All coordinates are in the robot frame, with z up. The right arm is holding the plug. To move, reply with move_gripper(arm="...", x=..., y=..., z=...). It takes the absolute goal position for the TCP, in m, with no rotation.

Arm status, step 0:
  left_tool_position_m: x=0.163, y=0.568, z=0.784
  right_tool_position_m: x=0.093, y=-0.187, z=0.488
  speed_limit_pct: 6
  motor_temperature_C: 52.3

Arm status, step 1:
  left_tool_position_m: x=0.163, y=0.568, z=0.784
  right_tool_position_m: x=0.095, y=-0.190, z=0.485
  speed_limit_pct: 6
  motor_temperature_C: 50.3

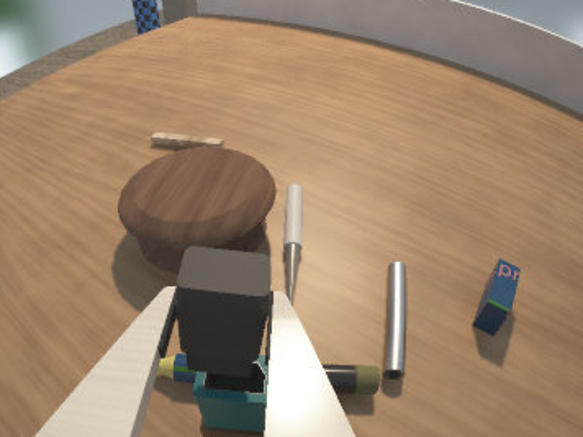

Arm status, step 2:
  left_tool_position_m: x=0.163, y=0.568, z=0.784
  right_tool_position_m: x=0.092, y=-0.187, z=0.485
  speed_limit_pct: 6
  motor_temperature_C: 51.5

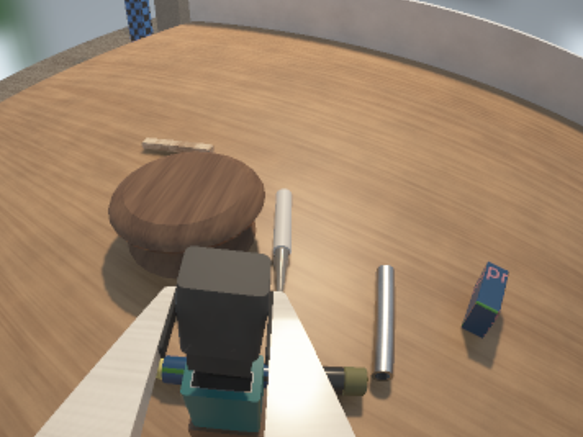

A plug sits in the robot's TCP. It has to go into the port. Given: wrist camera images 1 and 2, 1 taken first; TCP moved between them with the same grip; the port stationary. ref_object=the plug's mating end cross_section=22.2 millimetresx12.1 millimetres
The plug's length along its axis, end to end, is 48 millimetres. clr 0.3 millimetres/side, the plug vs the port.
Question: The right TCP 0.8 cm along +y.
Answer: move_gripper(arm="right", x=0.092, y=-0.179, z=0.485)

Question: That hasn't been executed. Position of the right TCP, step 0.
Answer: x=0.093, y=-0.187, z=0.488
